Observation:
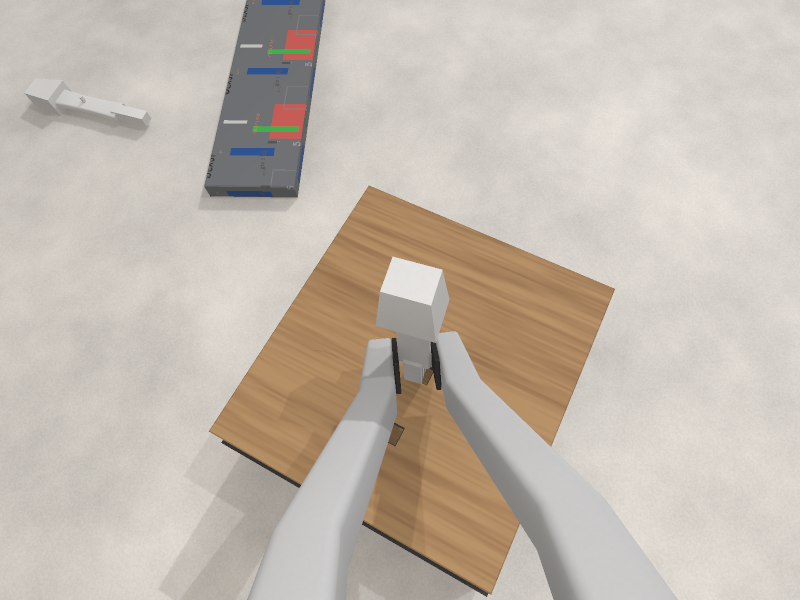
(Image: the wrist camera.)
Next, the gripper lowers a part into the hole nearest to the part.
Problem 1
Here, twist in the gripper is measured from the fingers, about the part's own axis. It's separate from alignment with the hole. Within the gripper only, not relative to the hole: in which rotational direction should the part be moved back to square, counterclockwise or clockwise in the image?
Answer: Counterclockwise
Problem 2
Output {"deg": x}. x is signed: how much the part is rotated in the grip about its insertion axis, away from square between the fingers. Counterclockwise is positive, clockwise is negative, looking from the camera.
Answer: {"deg": -23}
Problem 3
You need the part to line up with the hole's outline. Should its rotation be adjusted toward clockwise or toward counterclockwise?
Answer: It should be adjusted toward clockwise.
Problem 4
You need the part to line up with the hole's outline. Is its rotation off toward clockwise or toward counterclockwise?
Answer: It's off toward counterclockwise.
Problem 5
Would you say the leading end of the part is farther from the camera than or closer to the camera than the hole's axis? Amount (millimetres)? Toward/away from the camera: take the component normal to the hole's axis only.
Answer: closer, 1 mm
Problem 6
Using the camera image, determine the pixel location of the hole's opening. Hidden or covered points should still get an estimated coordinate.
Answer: (422, 372)
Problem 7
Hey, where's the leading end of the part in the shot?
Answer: (415, 373)
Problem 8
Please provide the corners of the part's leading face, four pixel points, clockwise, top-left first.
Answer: (409, 363), (426, 368), (421, 384), (404, 379)
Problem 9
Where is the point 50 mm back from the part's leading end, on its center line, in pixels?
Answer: (413, 317)
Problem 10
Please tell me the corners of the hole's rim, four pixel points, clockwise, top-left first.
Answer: (418, 361), (434, 368), (426, 384), (410, 376)
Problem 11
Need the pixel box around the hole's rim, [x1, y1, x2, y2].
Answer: [410, 361, 434, 384]
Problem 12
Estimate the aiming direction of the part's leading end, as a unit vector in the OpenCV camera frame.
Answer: [0.04, 0.40, 0.91]
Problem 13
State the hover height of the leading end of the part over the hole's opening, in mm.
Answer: 1 mm
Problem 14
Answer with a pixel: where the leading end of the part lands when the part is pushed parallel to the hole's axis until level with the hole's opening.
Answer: (415, 374)
